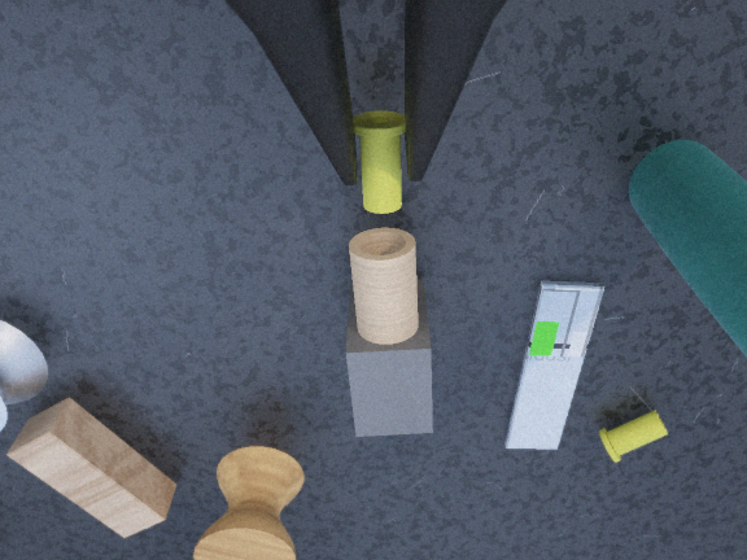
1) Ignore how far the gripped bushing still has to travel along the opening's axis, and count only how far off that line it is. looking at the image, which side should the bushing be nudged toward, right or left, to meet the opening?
left
